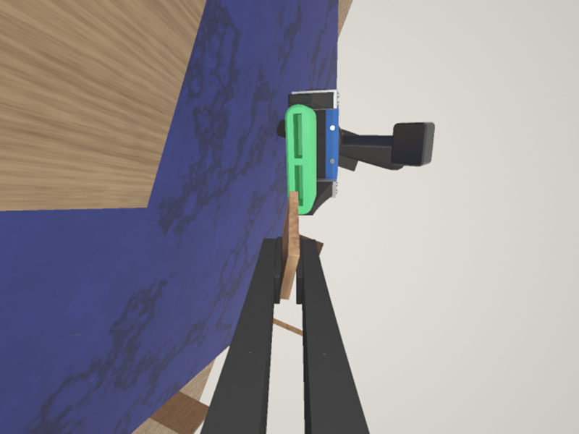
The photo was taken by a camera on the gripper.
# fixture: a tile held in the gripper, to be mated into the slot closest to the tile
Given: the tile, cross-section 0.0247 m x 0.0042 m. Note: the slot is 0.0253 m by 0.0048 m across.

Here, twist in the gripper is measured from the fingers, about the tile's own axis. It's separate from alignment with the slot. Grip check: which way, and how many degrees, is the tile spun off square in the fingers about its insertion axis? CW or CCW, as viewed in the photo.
CW 8°
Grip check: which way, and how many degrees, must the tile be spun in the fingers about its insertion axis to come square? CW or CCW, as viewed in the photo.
CCW 8°
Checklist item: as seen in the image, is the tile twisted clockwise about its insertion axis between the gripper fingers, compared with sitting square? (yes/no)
Yes
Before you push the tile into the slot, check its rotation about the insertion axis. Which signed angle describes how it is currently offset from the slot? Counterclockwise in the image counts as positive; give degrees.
-13°
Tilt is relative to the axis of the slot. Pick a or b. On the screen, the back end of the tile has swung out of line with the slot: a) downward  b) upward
a
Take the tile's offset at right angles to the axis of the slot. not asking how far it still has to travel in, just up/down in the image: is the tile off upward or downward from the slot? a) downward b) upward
a
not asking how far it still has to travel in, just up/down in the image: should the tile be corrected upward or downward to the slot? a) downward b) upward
b
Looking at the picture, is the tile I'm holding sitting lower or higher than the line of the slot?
lower
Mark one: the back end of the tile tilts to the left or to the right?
right
